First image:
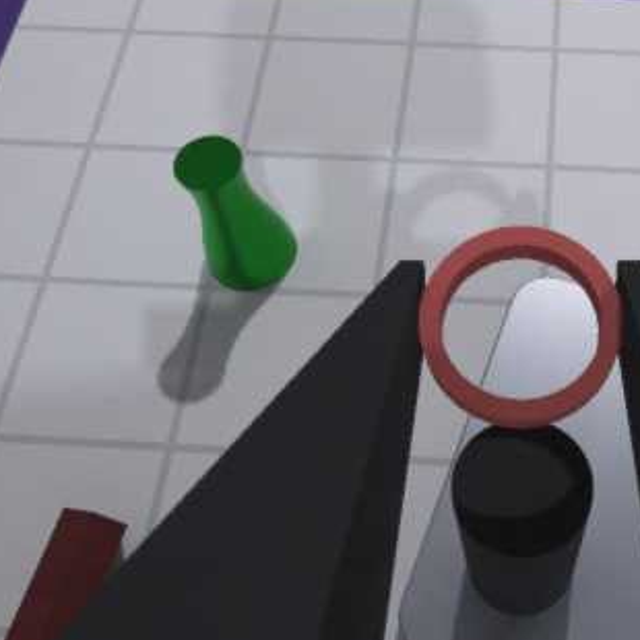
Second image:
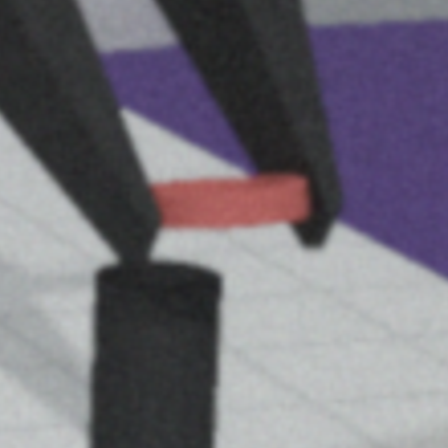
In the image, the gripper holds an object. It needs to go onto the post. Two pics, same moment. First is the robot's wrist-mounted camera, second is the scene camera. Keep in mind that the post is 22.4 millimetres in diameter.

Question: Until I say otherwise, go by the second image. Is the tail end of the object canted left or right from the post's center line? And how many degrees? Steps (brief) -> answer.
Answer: Lower end at (216, 220)
10 mm back along its center line: (214, 160)
If it were straight, that would be at (219, 161)
The difference has a component of 5.0 px left
At about 6.07 px/mm, that's 5.0 / 6.07 = 0.8 mm
Its tail end leans asin(0.8 / 10) = 5° that way, so its lower end points right
=> 5° left
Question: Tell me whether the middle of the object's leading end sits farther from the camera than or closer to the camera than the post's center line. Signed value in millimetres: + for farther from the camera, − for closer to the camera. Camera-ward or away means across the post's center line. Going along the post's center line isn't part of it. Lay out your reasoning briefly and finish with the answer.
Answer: The second image: lower end at (216, 220), post at (158, 274)
The first image: lower end at (520, 331), post at (522, 485)
Let g be the gap along the axis, d the offset away from the second image's camera, and s the offset to the right in the second image
s ≈ 9.3 mm
In the second image it looks 9.3 mm out along the axis: 0.97 g + 0.25 d = 9.3
In the first image it looks 23.1 mm out along the axis: 0.28 g - 0.86 d + 0.42 s = 23.1
Solving: g = 14.2 mm, d = -17.7 mm
=> -17.7
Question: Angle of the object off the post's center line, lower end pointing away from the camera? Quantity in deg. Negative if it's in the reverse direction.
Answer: -8
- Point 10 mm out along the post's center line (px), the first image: (522, 465)
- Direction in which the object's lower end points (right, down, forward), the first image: [-0.01, 0.31, 0.95]
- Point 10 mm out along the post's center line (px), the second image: (160, 218)
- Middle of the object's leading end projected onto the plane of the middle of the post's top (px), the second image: (212, 303)
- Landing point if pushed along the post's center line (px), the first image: (520, 369)
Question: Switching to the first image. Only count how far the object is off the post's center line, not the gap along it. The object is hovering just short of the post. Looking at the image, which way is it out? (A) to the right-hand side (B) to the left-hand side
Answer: B
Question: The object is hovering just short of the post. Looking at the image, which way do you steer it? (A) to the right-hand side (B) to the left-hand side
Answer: A
